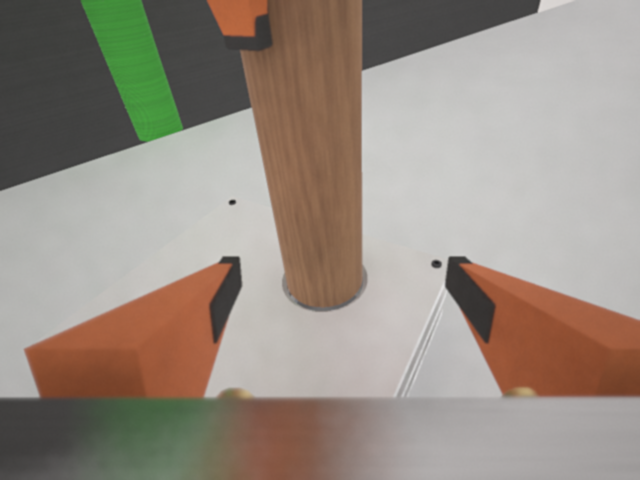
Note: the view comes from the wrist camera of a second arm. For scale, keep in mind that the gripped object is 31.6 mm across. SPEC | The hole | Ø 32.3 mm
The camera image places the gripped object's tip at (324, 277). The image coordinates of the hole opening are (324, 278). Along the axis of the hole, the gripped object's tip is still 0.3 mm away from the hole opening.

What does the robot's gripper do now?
It's lined up and straight, so guide it straight in.
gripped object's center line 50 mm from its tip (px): (313, 170)
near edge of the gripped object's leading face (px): (327, 307)
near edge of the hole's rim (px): (327, 307)
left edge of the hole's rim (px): (286, 282)
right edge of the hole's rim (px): (362, 274)
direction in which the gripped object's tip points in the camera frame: [0.08, 0.77, 0.64]
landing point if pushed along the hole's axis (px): (324, 278)
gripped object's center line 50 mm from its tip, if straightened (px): (313, 170)
